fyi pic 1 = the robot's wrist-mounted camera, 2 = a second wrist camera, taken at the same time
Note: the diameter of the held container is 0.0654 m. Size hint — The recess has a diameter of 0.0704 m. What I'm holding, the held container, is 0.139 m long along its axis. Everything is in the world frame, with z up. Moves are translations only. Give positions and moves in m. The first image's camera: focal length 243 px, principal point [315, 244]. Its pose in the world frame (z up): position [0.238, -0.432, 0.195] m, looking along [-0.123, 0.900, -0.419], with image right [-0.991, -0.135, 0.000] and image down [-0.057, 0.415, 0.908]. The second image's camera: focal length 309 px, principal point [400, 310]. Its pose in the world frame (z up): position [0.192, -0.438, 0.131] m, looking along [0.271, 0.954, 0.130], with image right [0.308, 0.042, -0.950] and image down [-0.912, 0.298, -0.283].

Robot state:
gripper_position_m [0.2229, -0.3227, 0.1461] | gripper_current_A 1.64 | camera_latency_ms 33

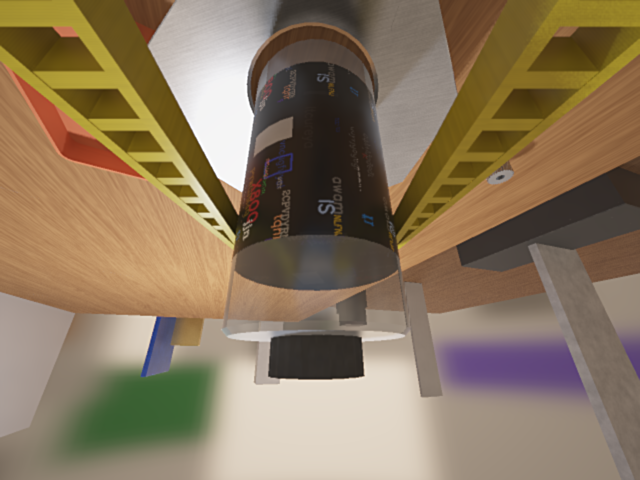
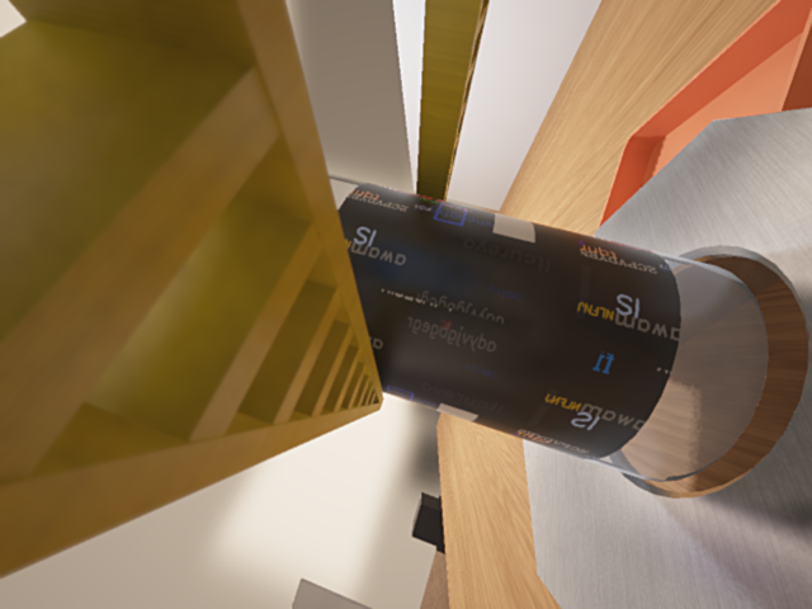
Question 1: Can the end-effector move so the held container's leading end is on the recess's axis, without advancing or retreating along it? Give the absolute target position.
[0.2244, -0.3231, 0.1461]
